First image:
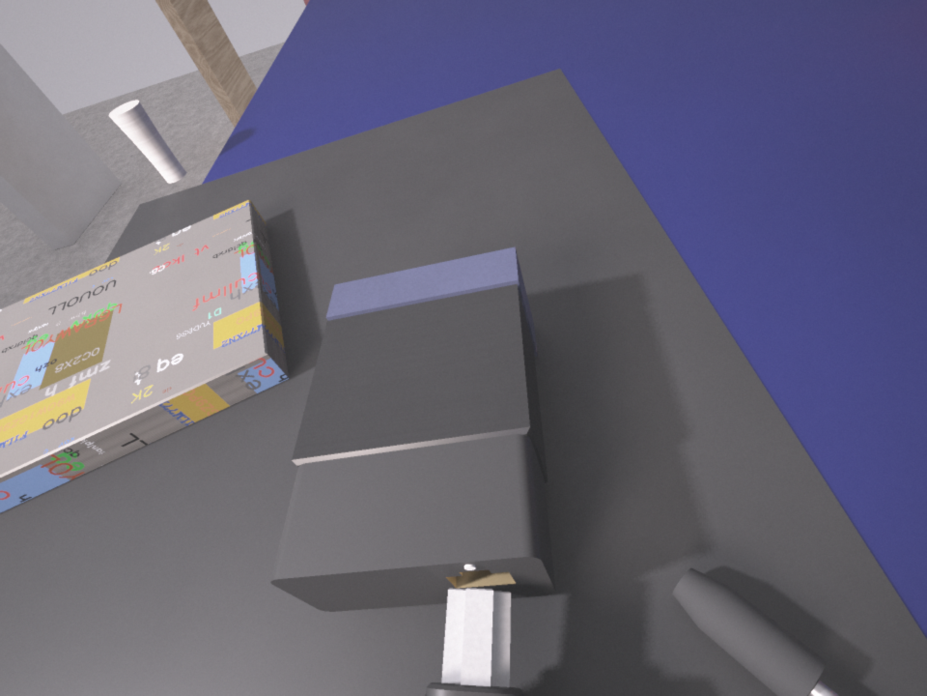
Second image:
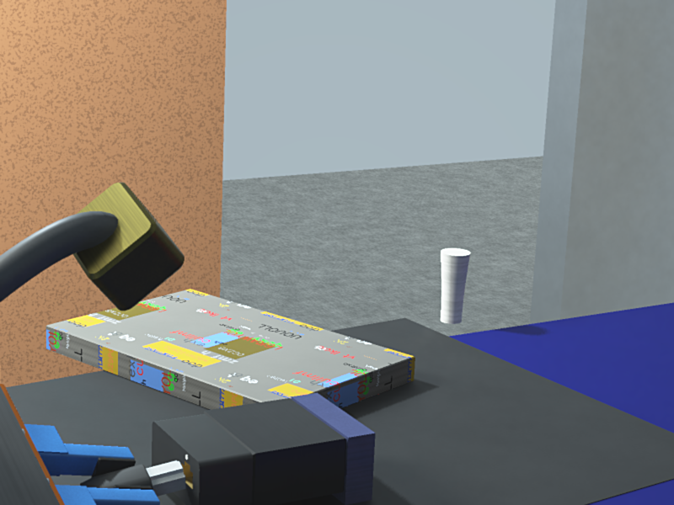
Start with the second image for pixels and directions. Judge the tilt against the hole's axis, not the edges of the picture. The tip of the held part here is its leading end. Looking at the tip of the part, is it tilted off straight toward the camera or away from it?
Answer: Toward
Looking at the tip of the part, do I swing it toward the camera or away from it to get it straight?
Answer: Away
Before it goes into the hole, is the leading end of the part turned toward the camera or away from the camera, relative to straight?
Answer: toward
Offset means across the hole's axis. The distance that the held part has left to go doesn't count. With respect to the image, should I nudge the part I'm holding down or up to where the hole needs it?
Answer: down
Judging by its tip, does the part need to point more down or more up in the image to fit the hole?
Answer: down
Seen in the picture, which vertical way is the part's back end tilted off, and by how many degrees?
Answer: Down, 5°
